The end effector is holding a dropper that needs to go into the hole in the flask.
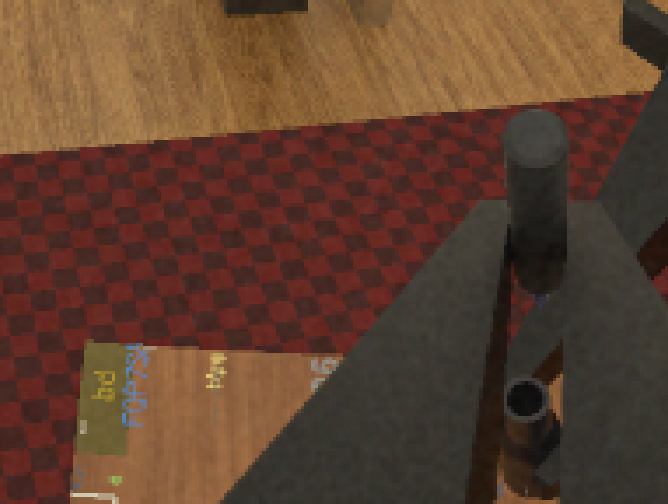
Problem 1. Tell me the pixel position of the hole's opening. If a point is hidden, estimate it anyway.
[525, 399]
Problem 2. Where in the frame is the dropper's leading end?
[541, 304]
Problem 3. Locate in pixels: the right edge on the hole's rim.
[544, 398]
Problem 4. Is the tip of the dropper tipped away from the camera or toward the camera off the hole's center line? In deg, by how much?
away, 4°
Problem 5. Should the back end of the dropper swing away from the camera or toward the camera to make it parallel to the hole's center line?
away
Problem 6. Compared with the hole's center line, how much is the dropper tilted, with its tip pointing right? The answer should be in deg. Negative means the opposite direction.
0
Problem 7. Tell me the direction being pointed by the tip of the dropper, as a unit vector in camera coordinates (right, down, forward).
[0.01, 0.52, 0.86]
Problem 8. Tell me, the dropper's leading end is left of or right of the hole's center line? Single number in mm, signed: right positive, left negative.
4
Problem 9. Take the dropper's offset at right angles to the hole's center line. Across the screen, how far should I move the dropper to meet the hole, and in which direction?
4 mm to the left
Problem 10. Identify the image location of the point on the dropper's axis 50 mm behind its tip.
[537, 190]
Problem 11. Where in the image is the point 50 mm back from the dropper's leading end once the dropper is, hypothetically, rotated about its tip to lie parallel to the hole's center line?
[536, 167]
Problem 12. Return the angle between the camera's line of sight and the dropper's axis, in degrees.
19°
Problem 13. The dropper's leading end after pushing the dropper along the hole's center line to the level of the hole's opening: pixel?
[544, 391]
